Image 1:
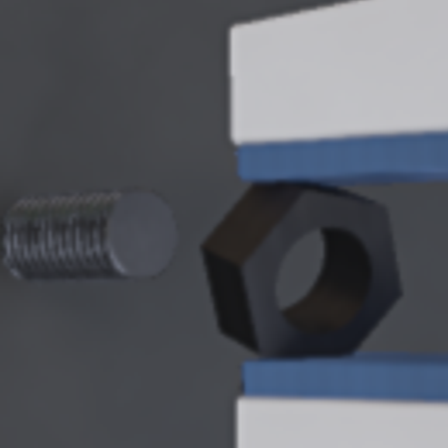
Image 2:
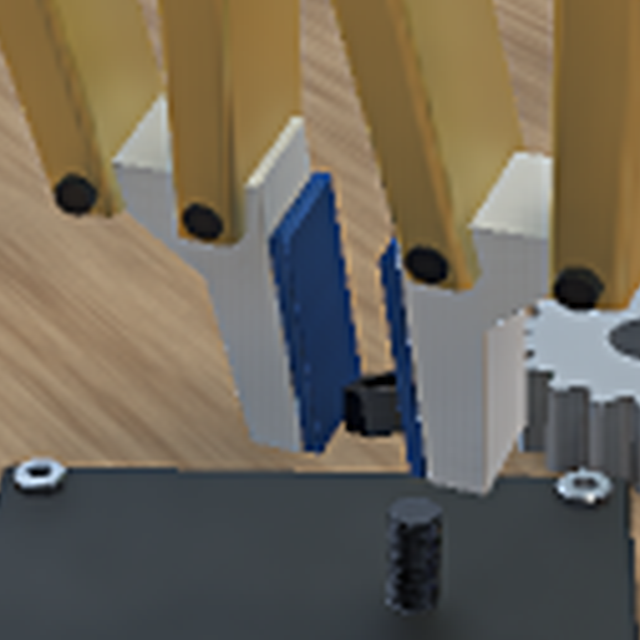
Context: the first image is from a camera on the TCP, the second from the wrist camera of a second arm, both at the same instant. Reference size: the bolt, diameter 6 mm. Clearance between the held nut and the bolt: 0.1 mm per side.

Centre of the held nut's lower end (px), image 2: [396, 425]
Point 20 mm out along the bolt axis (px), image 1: [377, 223]

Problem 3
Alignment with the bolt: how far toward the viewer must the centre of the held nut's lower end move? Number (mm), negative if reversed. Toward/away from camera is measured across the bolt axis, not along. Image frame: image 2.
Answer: -0.3
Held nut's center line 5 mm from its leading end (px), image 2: [389, 380]
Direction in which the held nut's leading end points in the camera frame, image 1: [-0.45, -0.27, 0.85]
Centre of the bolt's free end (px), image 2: [414, 510]
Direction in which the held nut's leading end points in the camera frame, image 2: [0.19, 0.96, 0.22]

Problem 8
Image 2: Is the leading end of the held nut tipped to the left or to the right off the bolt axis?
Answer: Right

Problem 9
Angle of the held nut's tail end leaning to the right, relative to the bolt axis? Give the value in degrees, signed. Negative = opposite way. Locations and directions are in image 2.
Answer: -9.4
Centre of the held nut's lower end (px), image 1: [277, 258]

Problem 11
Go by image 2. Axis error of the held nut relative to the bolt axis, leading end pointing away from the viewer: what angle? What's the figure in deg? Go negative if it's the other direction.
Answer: -16.6

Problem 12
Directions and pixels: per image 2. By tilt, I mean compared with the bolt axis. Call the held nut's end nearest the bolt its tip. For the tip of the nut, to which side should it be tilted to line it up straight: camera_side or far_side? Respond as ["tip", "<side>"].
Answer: ["tip", "far_side"]
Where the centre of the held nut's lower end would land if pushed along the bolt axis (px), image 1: [158, 261]
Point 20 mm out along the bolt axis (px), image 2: [416, 349]
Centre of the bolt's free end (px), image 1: [143, 234]
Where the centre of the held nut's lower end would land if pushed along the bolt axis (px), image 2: [396, 511]

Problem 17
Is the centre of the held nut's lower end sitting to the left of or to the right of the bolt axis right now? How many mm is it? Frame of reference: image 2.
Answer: 2.0 mm left

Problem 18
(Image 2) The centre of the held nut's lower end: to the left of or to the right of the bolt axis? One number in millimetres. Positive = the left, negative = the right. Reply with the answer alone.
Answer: 2.0
